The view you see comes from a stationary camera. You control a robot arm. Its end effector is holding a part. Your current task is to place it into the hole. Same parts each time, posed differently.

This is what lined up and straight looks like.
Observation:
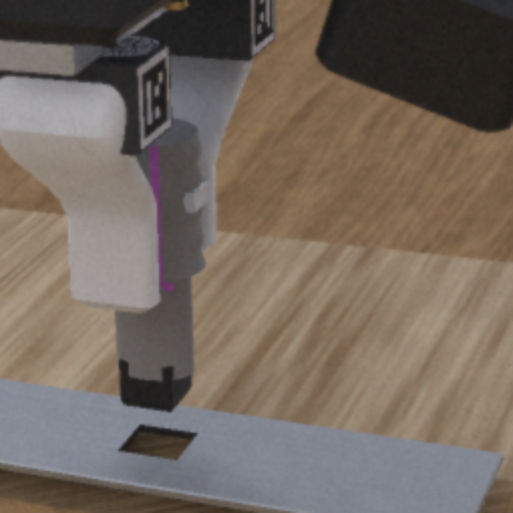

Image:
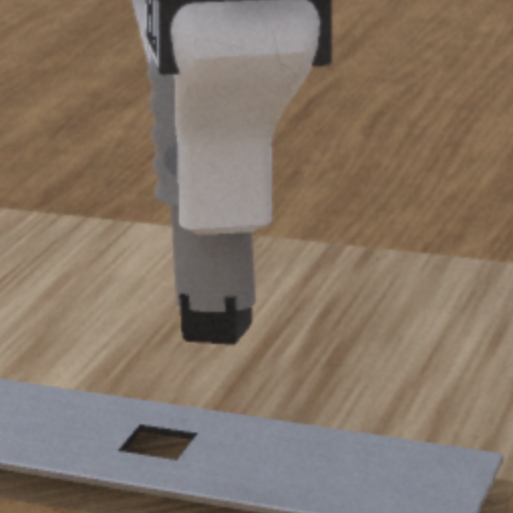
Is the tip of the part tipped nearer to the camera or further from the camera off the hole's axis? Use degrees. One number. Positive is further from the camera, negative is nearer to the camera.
-4.1
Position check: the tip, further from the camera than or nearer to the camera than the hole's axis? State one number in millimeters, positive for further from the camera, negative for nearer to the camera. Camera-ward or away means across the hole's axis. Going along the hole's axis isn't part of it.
-4.6
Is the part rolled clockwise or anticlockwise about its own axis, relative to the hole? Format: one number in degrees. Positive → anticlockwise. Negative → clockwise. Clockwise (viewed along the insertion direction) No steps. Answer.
2.3
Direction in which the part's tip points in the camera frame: [0.07, 0.99, 0.14]
